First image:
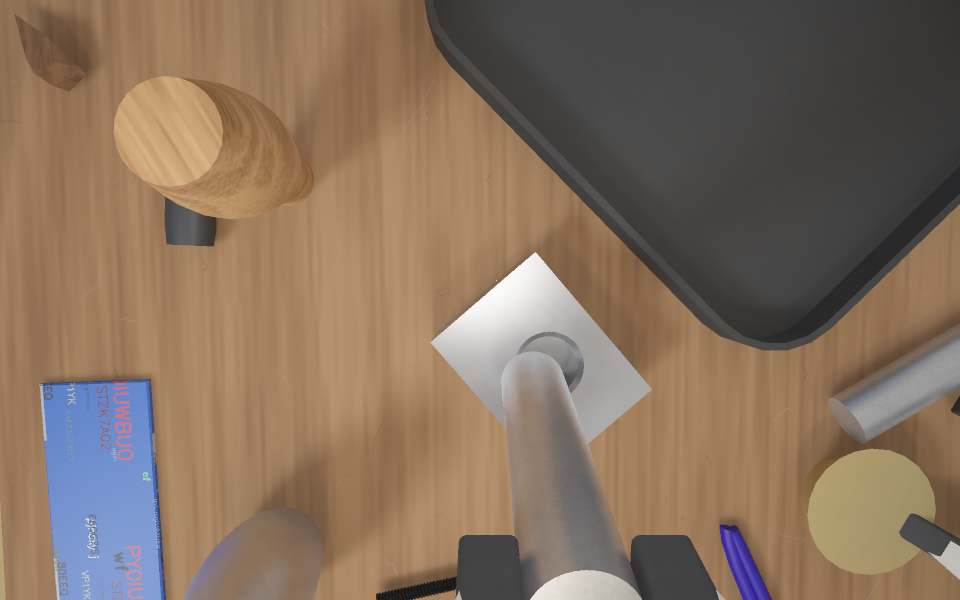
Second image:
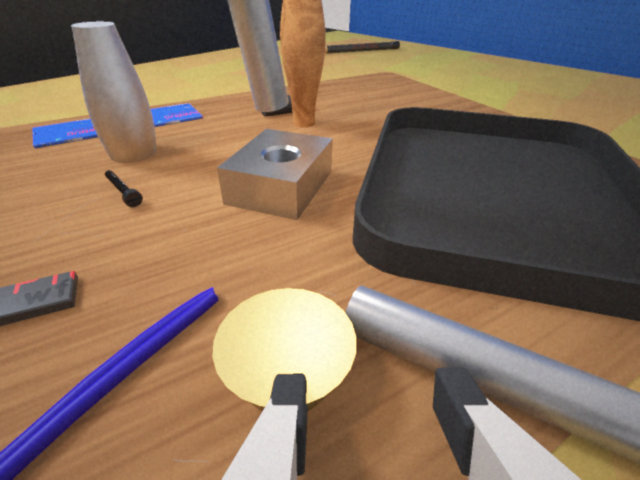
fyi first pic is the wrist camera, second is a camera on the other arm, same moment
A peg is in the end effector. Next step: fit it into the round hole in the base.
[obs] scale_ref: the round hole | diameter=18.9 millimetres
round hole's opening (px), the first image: (549, 366)
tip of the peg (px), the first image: (532, 381)
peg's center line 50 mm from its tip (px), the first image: (550, 463)
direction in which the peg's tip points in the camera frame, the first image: [0.00, -0.23, 0.97]
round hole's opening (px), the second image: (280, 153)
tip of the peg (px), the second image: (271, 104)
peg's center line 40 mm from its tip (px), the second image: (252, 18)
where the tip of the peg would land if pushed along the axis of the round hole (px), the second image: (274, 148)
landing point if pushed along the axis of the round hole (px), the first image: (525, 367)

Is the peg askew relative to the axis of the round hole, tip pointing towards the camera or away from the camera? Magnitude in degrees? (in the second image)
away, 3°

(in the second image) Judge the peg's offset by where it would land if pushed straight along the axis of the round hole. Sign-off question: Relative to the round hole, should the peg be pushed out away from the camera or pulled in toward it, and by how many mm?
In toward the camera, 6.9 mm

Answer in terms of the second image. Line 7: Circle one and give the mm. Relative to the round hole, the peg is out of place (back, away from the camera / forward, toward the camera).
Back, away from the camera, 6.9 mm

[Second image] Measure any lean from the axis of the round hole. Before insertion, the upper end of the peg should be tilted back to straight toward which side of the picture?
Right

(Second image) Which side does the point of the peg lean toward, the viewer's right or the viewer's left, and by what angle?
The viewer's right, 9°

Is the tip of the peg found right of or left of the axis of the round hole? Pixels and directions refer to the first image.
left

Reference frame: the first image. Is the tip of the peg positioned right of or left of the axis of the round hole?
left
